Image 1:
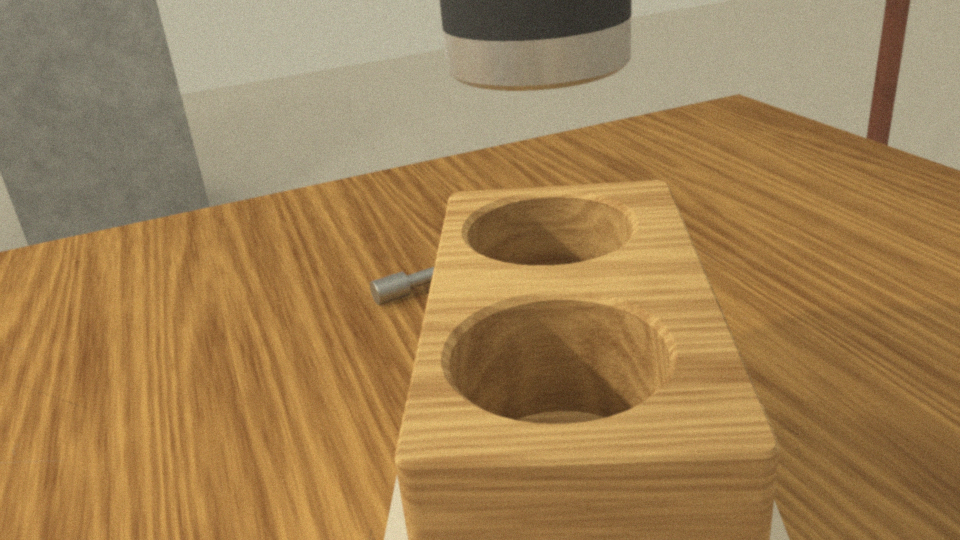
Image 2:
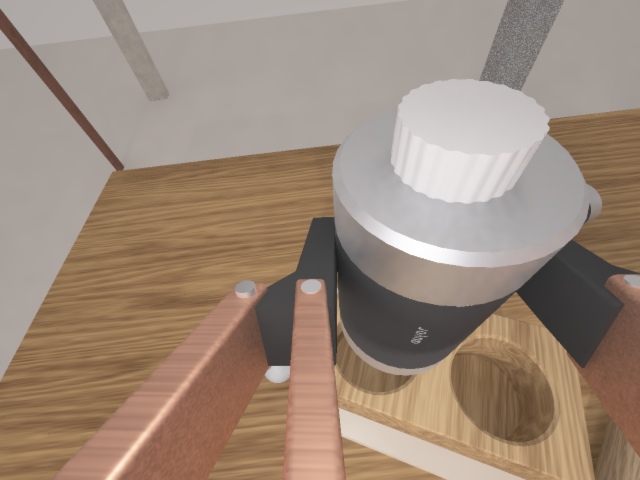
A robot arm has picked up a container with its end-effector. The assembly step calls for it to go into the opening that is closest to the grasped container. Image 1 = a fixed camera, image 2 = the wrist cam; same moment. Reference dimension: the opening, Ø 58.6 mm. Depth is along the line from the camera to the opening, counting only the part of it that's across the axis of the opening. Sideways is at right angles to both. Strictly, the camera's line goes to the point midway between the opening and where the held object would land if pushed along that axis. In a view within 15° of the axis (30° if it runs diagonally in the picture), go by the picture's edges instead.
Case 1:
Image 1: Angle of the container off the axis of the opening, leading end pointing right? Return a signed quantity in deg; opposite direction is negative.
0

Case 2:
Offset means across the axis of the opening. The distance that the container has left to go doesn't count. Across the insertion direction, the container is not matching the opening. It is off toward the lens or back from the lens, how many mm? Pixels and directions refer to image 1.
Toward the lens, 6 mm.

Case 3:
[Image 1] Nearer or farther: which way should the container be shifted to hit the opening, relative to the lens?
Farther

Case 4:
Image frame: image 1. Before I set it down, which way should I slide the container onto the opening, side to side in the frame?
Right

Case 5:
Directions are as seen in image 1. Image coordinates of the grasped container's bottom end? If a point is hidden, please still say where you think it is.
(538, 67)

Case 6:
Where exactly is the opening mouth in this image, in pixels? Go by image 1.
(548, 224)

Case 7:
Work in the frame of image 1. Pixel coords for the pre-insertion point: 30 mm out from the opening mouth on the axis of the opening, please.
(545, 143)

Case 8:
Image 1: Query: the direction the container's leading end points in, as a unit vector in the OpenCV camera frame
[0.08, 0.89, 0.46]

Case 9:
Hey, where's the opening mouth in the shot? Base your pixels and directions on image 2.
(375, 344)

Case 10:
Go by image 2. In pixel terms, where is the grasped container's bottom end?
(395, 316)

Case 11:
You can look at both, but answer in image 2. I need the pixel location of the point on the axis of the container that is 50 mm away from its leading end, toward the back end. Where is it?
(414, 264)

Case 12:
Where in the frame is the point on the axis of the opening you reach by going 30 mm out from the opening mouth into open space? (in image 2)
(379, 329)

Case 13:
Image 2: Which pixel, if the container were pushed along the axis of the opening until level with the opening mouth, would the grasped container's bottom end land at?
(383, 348)

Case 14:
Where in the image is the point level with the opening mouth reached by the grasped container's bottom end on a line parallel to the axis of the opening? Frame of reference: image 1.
(546, 231)
